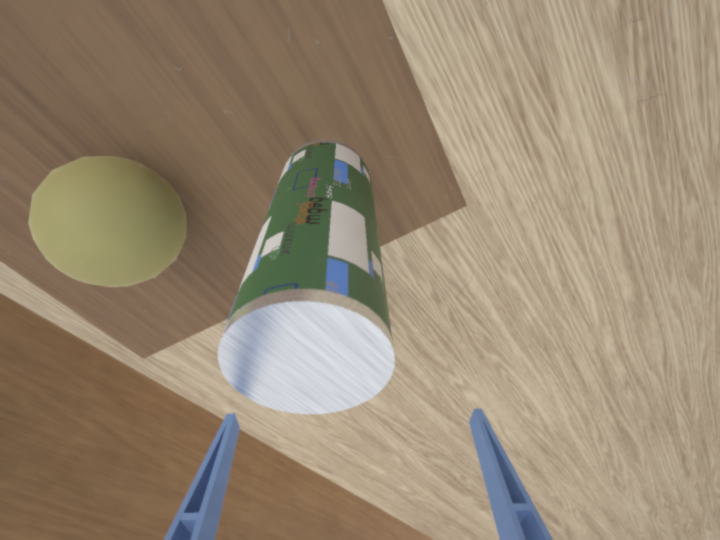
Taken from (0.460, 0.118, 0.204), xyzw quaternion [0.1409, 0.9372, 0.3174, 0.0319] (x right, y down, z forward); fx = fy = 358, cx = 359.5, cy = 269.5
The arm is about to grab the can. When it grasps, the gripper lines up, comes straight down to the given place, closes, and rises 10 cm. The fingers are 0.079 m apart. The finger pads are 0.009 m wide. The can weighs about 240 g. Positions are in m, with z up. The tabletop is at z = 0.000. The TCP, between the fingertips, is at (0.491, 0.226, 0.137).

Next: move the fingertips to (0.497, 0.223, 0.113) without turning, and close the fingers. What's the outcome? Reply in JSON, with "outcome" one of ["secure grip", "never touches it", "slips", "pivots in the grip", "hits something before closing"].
{"outcome": "slips"}

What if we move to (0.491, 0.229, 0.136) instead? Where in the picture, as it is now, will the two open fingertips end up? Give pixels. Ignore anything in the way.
(243, 420) and (471, 415)
